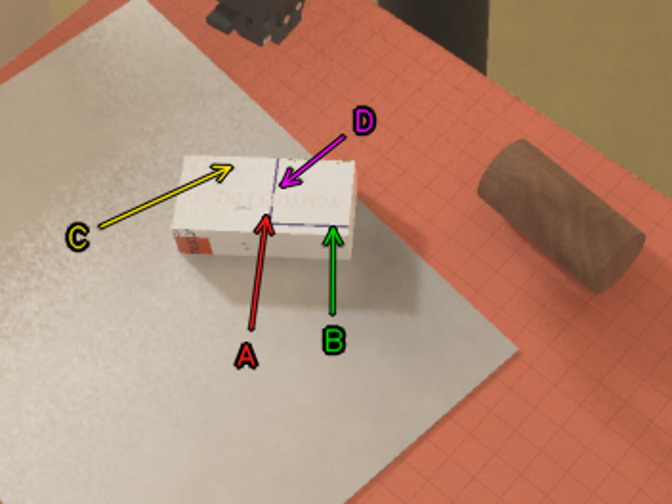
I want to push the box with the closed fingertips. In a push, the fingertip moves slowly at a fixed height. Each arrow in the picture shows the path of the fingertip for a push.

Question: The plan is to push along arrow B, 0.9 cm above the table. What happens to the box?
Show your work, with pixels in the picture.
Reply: The push goes from [332, 313] to [333, 228].
In the picture, it goes mostly up.
The center of mass is at [267, 207].
The push's line passes right of the center of mass.
Pushing up, right of the center of mass, turns it counterclockwise.
Answer: It slides, and turns counterclockwise by about 30° (seen from above).
